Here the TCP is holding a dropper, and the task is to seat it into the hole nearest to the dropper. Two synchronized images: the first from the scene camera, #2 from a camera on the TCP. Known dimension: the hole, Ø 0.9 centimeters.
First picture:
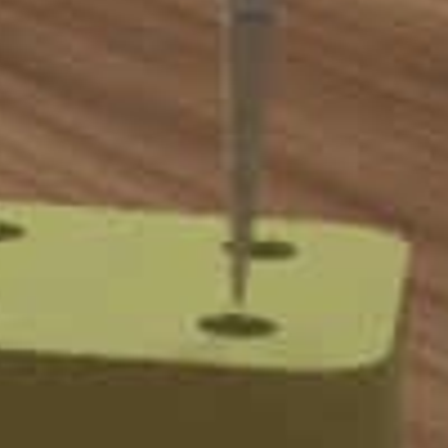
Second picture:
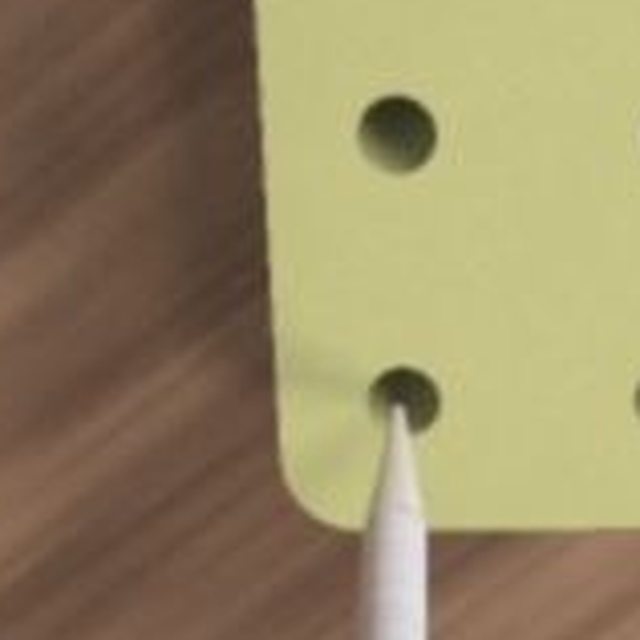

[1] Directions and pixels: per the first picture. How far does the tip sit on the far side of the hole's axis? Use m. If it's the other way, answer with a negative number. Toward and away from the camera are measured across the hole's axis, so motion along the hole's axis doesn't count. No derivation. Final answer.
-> -0.001
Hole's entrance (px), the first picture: (238, 326)
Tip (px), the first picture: (238, 305)
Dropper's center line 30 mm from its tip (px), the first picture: (250, 41)
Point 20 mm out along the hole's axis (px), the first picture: (246, 151)
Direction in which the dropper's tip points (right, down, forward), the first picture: [-0.01, 0.97, 0.25]
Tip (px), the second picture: (397, 410)
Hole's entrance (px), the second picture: (403, 402)
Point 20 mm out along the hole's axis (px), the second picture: (401, 471)
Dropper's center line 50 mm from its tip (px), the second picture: (392, 608)
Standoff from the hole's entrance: 0.003 m
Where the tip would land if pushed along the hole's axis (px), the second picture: (397, 401)
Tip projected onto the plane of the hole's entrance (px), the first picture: (236, 327)
